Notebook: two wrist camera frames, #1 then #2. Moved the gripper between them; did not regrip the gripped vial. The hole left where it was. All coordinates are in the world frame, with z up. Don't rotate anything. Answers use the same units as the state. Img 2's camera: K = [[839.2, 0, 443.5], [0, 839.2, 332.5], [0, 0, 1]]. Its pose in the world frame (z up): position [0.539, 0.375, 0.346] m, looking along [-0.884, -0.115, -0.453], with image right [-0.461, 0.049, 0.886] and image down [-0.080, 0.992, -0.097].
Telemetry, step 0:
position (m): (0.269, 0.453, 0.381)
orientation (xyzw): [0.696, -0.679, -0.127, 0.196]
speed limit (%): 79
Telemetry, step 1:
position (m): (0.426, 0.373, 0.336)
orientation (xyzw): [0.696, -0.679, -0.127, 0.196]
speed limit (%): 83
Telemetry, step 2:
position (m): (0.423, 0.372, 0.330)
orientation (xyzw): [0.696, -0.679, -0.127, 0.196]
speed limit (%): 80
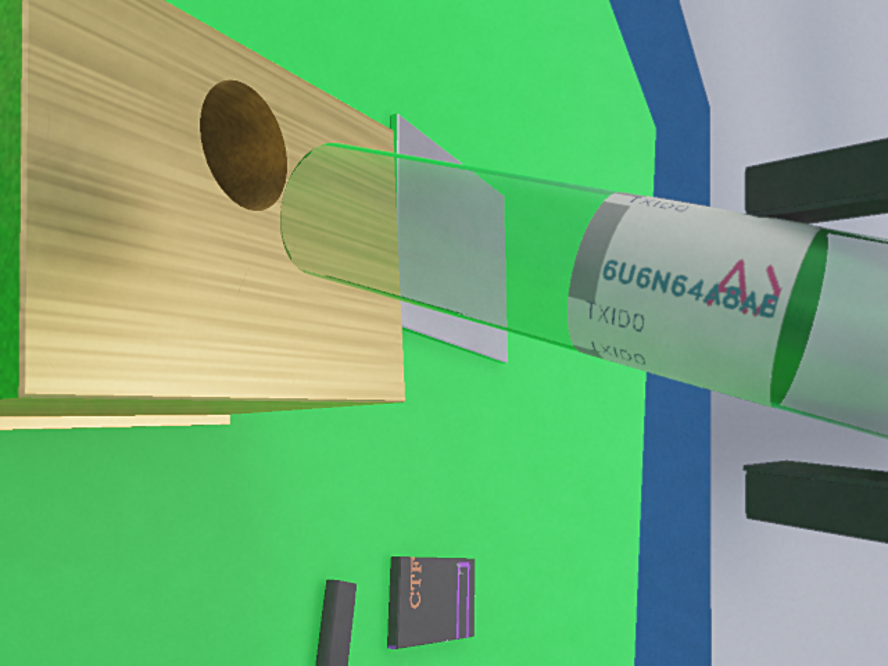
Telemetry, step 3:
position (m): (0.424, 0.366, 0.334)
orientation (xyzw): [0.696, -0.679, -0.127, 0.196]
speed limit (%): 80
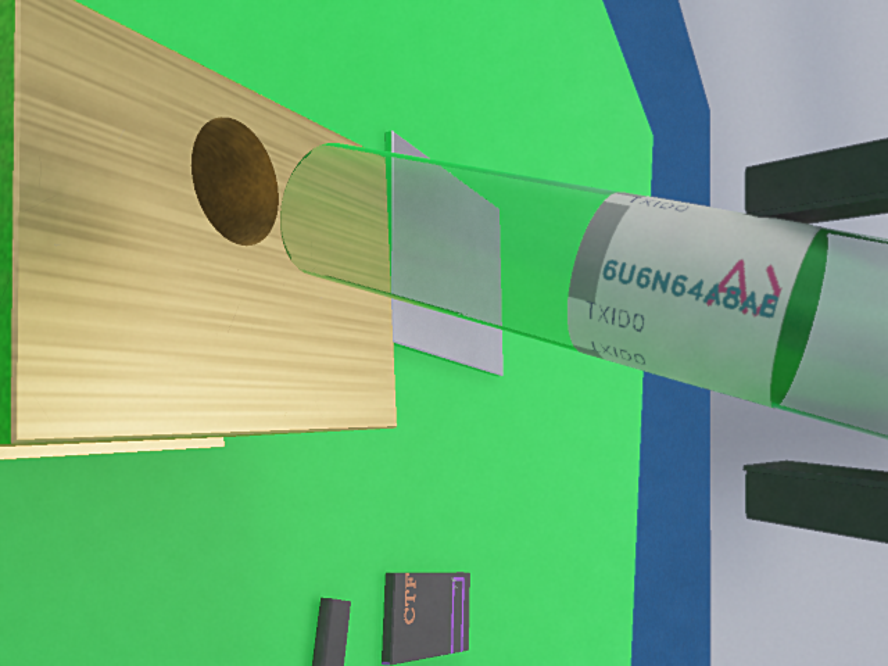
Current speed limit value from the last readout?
80%
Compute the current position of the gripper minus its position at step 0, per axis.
(0.155, -0.087, -0.047)
